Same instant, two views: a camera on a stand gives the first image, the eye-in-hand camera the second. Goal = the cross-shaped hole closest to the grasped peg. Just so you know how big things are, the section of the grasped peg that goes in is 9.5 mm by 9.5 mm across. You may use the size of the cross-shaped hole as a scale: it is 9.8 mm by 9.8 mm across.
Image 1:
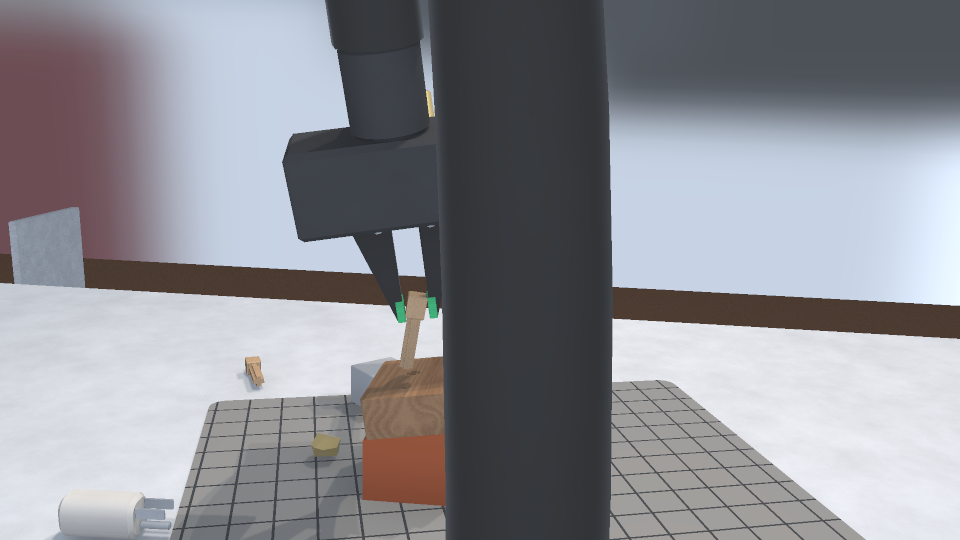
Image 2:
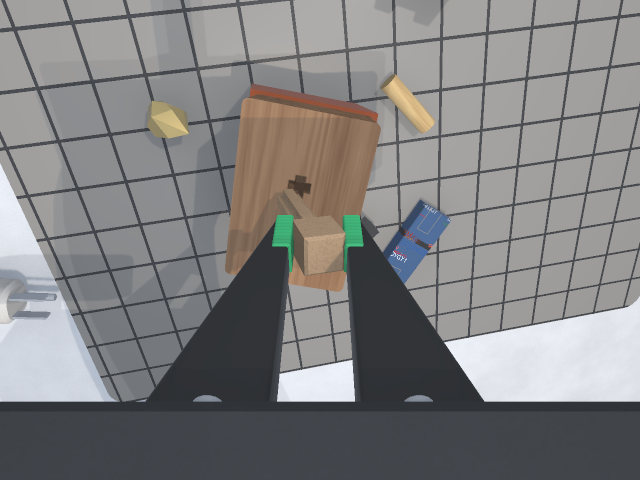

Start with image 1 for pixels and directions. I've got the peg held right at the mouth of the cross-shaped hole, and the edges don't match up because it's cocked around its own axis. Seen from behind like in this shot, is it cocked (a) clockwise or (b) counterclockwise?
b
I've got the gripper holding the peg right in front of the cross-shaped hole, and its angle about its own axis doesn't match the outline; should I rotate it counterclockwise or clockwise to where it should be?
Rotate it 11° clockwise.
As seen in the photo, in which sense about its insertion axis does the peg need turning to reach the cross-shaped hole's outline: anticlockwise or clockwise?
clockwise
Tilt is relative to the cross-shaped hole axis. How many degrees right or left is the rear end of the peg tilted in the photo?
17° right.
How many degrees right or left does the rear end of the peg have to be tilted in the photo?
17° left.
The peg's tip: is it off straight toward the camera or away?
Away, by 3°.
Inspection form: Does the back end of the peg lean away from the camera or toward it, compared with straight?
The back end leans 3° toward the camera.
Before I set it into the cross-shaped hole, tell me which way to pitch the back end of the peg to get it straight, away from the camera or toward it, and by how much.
Away from the camera by 3°
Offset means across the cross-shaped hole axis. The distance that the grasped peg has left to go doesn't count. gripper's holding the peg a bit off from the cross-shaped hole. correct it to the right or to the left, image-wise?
to the right
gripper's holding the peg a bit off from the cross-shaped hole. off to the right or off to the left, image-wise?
to the left
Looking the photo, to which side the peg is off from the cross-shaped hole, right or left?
Left
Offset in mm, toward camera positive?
3.6 mm
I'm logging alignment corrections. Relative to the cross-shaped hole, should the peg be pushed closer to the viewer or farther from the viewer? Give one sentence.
It should be pushed farther from the viewer.
